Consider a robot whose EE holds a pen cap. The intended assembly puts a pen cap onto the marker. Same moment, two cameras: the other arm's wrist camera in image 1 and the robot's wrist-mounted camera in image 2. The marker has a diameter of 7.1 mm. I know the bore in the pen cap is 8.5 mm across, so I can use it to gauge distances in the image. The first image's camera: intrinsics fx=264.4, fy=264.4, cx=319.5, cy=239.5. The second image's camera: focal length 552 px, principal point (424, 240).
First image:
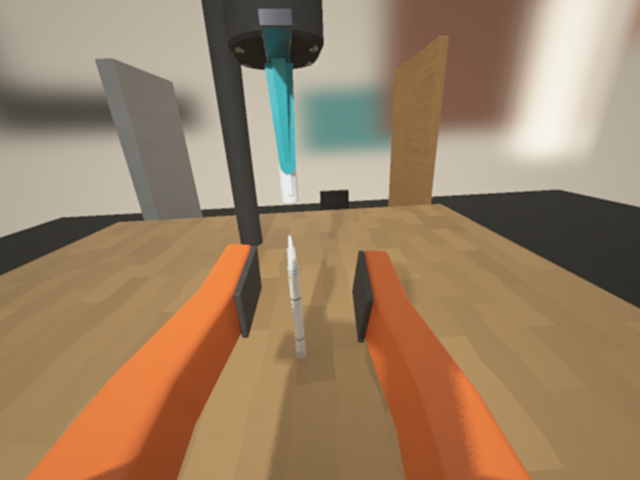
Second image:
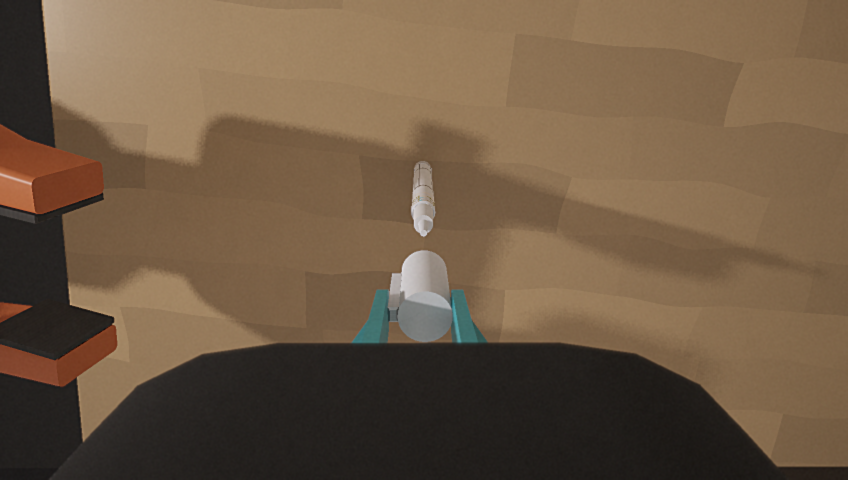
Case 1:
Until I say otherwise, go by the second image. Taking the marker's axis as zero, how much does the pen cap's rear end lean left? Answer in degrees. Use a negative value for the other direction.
0

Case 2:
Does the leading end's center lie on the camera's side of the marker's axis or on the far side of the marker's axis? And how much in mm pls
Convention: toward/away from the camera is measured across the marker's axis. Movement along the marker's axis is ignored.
far side, 2.9 mm

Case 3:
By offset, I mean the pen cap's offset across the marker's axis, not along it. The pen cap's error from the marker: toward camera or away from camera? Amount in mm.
Away from camera, 2.9 mm.
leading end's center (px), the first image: (290, 201)
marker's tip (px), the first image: (289, 235)
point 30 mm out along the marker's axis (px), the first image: (286, 197)
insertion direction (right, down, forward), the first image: [0.05, 0.93, 0.37]
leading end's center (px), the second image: (424, 271)
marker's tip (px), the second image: (423, 233)
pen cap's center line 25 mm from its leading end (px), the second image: (424, 309)
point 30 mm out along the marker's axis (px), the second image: (424, 264)
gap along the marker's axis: 27.2 mm
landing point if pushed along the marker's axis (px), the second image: (423, 241)
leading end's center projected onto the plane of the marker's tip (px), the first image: (293, 235)

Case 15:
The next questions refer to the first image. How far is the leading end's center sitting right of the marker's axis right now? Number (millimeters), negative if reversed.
2.9

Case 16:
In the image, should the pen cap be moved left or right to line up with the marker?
Left

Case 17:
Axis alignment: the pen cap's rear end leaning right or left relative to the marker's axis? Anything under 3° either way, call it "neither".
neither
